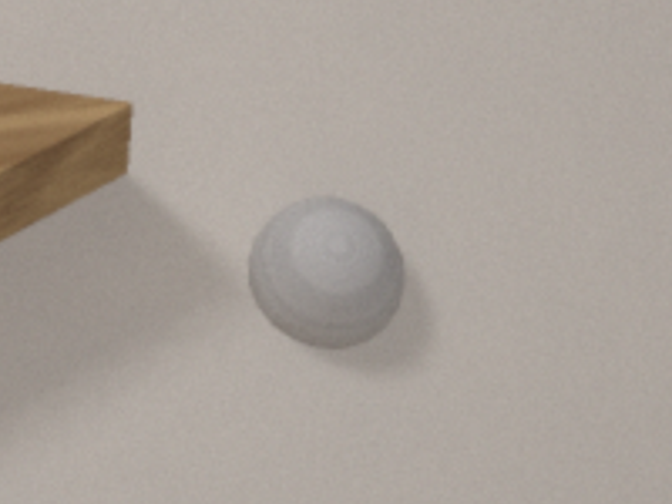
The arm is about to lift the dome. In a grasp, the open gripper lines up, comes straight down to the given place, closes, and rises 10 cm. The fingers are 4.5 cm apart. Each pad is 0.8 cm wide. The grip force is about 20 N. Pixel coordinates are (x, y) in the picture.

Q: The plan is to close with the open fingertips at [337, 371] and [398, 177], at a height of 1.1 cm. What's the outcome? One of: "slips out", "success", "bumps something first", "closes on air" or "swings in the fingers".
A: slips out
